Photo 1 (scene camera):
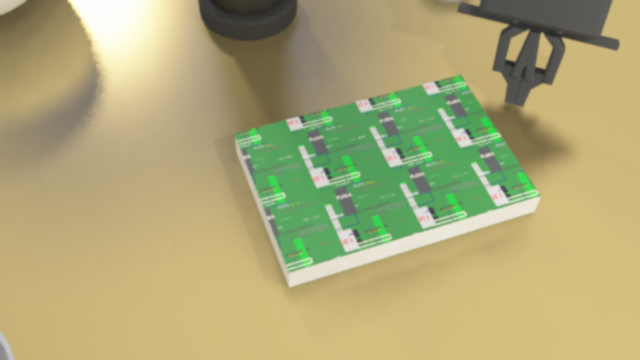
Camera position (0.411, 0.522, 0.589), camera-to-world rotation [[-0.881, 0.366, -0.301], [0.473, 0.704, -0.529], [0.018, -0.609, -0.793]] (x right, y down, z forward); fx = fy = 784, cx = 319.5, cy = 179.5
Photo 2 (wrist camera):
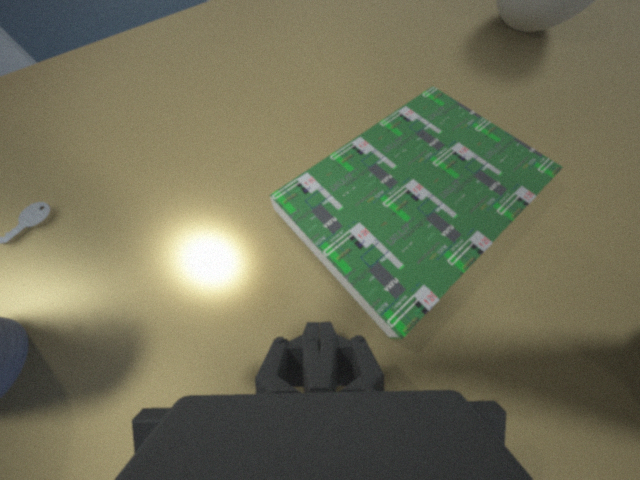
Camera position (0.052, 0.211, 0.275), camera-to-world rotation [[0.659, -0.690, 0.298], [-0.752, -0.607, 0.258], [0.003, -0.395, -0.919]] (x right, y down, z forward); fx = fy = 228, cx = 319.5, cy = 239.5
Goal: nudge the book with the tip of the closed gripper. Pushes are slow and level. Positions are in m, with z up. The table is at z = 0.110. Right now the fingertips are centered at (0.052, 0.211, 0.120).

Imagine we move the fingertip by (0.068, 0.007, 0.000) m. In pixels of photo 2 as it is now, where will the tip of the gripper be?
(373, 253)

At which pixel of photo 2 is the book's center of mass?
(415, 189)

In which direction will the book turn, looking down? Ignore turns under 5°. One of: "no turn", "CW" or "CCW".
no turn

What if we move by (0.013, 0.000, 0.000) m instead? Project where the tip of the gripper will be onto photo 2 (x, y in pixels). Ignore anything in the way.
(332, 321)

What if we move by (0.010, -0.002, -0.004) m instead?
(331, 327)

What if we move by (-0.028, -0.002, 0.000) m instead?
(289, 378)
